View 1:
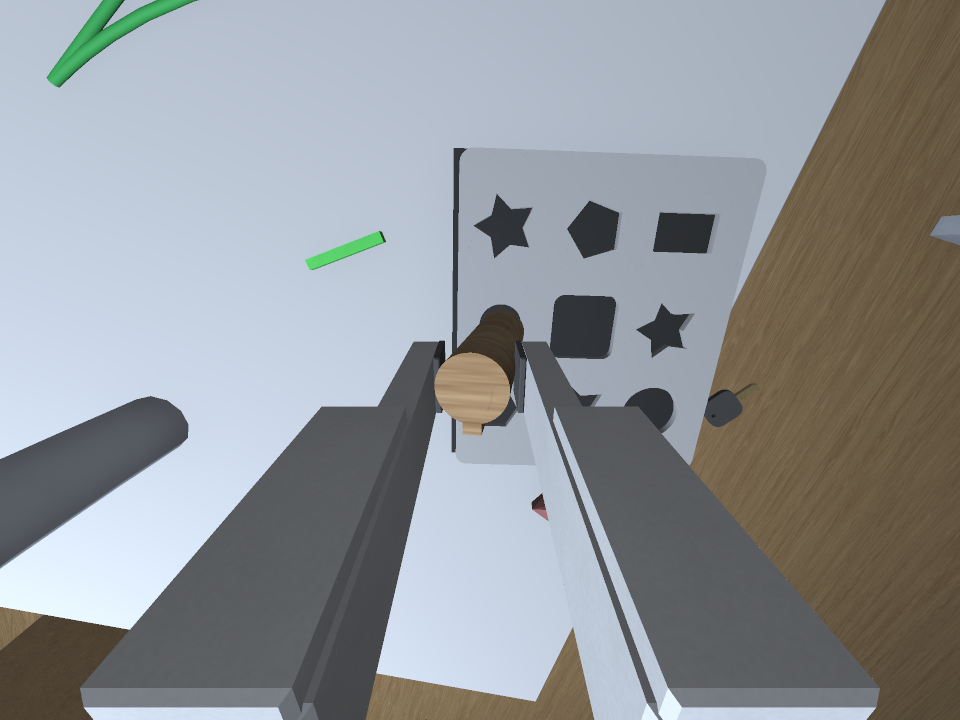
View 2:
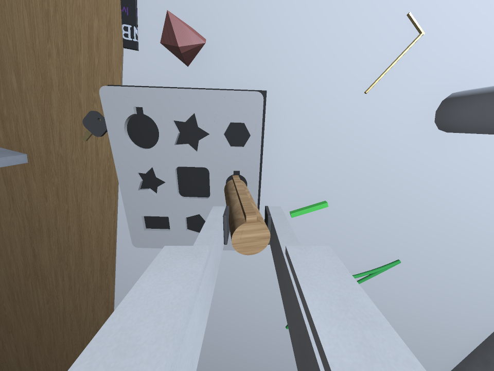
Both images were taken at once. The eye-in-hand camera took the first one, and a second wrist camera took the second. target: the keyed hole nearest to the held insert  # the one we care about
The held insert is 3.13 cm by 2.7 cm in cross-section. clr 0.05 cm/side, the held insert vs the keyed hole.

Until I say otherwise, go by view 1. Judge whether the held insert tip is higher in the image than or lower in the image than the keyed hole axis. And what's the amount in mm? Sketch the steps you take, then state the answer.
Tip at x=501, y=331, keyed hole at x=500, y=325
Gap along the axis ≈ 18.8 mm
Pushed straight in, it lands at x=500, y=325
Its miss has a component of 0.0 px toward the bottom of the picture
Scale that way ≈ 1.48 px/mm
Offset = 0.0 / 1.48 = 0.0 mm
=> 0.0 mm
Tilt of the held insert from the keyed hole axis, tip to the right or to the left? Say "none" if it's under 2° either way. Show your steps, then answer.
Tip at x=501, y=331
50 mm back along its center line: x=490, y=354
If it were straight, that would be at x=508, y=355
The difference has a component of 18.5 px to the left
At about 2.12 px/mm, that's 18.5 / 2.12 = 8.7 mm
Its rear end leans asin(8.7 / 50) = 10° that way, so its tip points to the right
=> right
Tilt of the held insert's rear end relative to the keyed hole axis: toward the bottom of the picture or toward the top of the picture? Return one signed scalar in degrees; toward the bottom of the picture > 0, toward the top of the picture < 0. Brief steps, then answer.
Tip at x=501, y=331
50 mm back along its center line: x=490, y=354
If it were straight, that would be at x=508, y=355
The difference has a component of 0.8 px toward the top of the picture
At about 2.03 px/mm, that's 0.8 / 2.03 = 0.4 mm
Its rear end leans asin(0.4 / 50) = 0° that way
=> 0
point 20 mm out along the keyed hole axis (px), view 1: x=502, y=332
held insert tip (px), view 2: x=235, y=189
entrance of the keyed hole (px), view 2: x=236, y=184
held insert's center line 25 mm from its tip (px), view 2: x=238, y=198
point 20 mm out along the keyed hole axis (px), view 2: x=235, y=190
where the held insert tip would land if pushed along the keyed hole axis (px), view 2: x=236, y=184
